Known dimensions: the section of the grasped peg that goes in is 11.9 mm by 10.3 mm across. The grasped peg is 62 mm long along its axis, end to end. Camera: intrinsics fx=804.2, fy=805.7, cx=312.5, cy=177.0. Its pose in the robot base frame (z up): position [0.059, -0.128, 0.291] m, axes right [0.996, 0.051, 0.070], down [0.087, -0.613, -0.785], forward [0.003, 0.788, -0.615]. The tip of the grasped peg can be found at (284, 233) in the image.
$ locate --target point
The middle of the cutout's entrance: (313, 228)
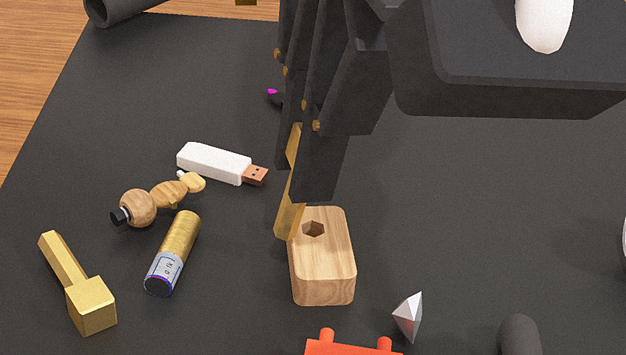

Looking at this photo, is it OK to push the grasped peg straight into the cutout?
Not yet. Swing the grasped peg's top 11 degrees left, pivoting on its bottom. Turn it 10 degrees clockwise, as seen from its top. Shift the grasped peg 0.0145 m right and 0.0063 m away from the camera. Then push it straight in.

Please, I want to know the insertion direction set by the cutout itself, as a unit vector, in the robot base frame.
[0.00, 0.00, -1.00]

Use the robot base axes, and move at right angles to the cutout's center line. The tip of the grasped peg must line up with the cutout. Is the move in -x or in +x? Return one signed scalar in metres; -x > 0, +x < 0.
-0.0144

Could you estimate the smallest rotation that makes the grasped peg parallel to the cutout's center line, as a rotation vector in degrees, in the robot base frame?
[2, -11, 0]

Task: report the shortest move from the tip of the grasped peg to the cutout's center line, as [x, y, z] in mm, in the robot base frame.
[14.4, 6.5, 0.0]

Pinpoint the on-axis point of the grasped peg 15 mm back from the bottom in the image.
(291, 210)

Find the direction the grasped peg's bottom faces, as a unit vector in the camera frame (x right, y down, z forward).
[-0.26, 0.78, 0.58]

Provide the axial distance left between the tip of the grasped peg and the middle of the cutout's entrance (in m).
0.0012 m

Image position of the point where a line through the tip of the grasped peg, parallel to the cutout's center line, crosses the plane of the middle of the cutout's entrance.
(283, 234)
